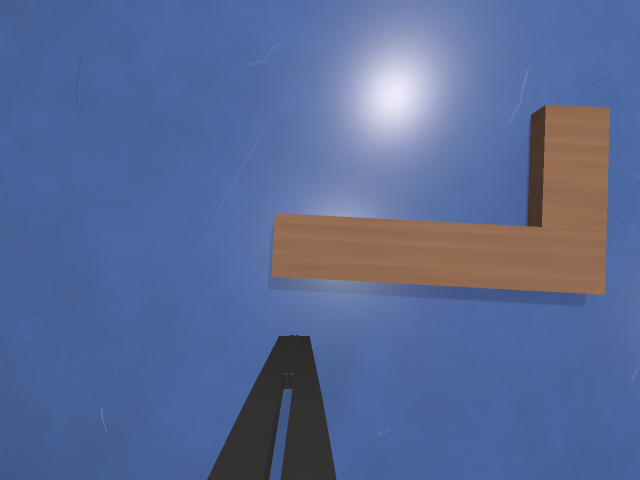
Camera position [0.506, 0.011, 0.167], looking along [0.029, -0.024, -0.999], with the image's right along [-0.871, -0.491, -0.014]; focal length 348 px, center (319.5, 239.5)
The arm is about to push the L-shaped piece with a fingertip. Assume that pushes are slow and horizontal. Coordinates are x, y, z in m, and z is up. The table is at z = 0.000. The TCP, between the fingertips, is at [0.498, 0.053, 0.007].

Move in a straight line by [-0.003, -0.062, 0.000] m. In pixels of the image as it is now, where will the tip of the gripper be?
[367, 227]

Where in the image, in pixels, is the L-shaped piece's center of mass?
[470, 230]

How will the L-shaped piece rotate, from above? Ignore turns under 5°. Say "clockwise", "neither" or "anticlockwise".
clockwise

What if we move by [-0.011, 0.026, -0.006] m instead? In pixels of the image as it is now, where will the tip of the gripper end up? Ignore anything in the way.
[288, 399]

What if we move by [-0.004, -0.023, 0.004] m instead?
[328, 302]

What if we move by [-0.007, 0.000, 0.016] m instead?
[305, 359]
